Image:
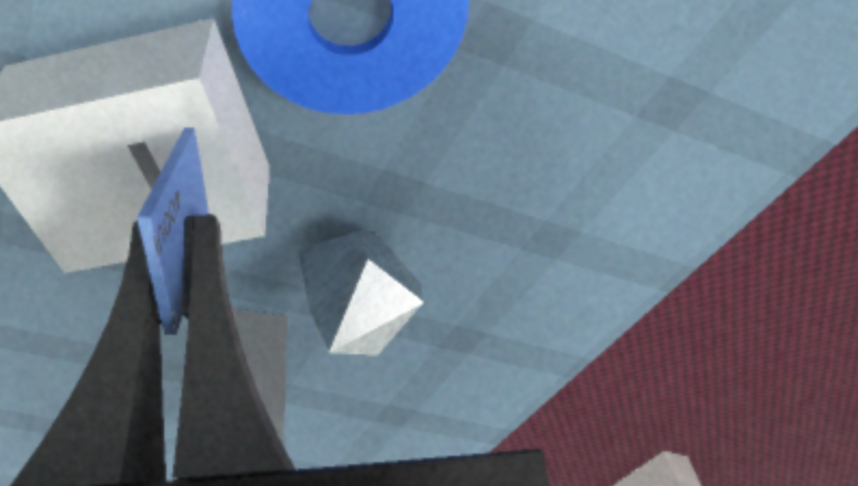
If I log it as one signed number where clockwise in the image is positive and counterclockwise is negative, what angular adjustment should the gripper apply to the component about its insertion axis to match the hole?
-10°
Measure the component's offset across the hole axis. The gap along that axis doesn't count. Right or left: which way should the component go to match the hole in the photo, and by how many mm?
Left, 7.0 mm
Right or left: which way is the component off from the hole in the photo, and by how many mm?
Right, 7.0 mm
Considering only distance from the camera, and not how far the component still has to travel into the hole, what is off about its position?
It is too close to the camera
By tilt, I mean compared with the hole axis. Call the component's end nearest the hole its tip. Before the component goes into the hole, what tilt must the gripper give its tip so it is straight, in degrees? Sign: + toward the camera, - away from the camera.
+9°
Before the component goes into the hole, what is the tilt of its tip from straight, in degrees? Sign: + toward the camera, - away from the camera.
-9°
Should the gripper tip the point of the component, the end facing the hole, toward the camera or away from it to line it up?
Toward the camera
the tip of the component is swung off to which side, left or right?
right
